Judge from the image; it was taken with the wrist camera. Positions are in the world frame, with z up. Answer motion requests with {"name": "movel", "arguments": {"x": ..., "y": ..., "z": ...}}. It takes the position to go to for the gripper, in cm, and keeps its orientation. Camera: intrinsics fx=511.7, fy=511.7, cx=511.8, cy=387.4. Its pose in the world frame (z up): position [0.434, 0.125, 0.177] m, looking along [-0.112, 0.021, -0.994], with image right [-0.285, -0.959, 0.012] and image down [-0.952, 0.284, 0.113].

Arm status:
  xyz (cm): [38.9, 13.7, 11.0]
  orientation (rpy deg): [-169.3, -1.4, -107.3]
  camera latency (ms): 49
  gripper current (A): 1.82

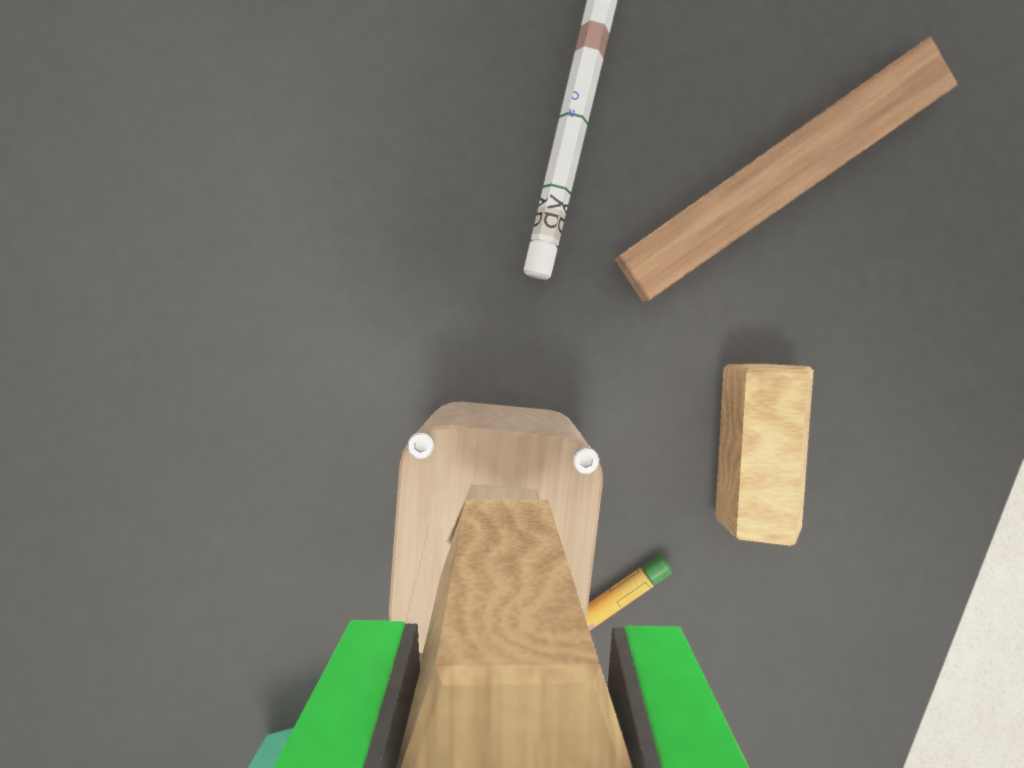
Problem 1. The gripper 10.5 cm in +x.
{"name": "movel", "arguments": {"x": 49.4, "y": 13.7, "z": 11.0}}
